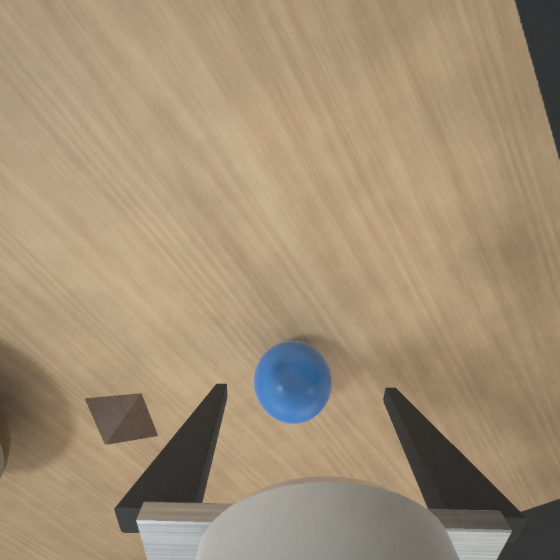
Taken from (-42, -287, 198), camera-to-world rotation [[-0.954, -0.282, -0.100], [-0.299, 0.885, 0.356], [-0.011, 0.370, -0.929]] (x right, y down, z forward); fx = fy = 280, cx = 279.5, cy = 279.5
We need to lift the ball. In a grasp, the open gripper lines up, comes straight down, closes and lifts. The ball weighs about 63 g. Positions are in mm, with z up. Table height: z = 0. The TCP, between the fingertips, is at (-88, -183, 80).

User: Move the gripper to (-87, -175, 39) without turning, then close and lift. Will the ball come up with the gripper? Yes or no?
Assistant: No

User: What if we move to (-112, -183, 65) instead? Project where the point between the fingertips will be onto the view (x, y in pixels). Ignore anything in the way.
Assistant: (341, 383)

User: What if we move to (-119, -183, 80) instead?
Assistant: (359, 405)

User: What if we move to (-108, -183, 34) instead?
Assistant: (327, 350)

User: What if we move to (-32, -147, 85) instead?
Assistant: (189, 423)
